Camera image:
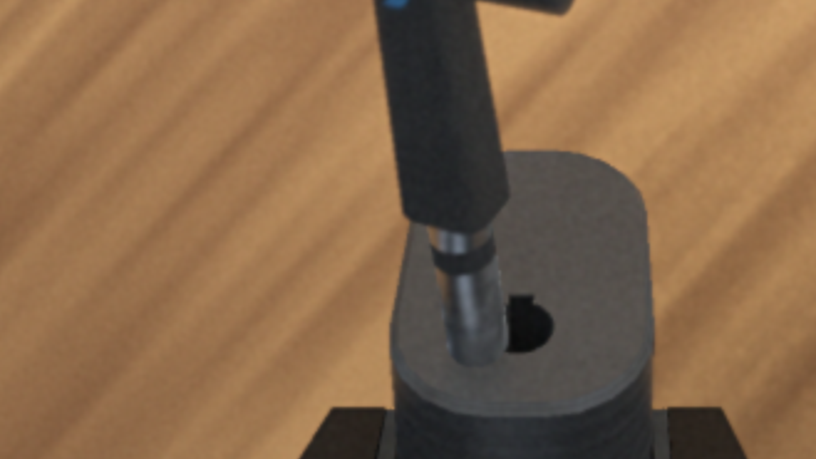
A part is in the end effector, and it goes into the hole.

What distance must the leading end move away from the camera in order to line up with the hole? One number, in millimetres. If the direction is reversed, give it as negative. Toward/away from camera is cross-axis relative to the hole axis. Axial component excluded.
2
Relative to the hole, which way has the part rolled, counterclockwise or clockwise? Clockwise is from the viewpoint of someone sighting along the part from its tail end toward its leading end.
clockwise
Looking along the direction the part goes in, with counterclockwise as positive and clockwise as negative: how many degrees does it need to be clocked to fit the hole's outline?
26°
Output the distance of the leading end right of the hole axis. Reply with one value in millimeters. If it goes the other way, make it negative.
-3
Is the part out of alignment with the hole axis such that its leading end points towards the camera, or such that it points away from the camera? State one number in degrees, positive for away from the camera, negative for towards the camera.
-1
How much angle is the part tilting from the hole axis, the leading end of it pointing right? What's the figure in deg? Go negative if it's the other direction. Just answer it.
5
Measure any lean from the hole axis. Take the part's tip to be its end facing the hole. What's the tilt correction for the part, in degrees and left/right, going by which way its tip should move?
5° left
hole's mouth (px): [519, 326]
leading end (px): [478, 344]
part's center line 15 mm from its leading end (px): [447, 146]
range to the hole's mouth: 8.6 cm
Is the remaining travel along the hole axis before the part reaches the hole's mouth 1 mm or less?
yes
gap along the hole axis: 1 mm
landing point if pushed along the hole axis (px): [479, 354]
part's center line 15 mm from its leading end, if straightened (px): [470, 146]
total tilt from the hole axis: 5°
